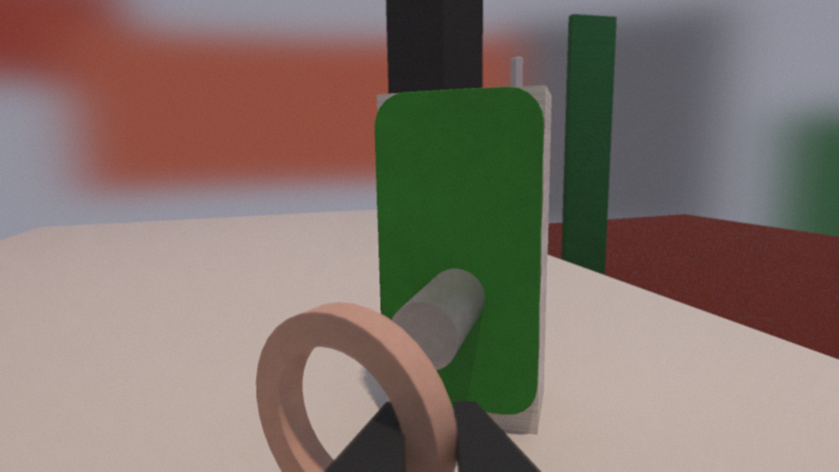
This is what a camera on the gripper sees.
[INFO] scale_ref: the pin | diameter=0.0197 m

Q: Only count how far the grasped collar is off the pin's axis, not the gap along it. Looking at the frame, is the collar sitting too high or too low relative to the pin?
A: Too high
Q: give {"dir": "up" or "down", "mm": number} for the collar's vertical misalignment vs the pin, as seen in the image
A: {"dir": "up", "mm": 1.7}
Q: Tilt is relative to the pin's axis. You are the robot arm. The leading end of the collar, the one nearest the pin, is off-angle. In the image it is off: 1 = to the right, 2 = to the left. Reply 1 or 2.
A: 1
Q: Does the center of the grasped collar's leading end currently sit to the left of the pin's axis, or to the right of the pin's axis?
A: right
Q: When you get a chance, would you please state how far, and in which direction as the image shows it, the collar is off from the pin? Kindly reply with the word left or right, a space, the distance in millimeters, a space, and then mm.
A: right 0.7 mm
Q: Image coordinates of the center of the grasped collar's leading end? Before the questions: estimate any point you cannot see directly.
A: (359, 410)
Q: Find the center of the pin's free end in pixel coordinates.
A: (422, 337)
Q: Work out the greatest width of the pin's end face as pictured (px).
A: 73 px
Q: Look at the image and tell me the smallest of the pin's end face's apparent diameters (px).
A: 65 px
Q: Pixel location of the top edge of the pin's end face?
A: (422, 302)
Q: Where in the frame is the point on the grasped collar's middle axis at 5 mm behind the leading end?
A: (342, 422)
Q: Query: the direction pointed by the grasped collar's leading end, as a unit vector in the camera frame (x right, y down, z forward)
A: [0.54, -0.17, 0.82]
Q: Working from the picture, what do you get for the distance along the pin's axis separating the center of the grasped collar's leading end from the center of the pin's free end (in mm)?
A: 43.5 mm
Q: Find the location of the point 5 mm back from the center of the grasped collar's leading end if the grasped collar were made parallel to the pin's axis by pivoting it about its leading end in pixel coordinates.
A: (348, 424)
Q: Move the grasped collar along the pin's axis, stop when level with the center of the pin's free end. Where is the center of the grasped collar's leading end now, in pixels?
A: (425, 331)
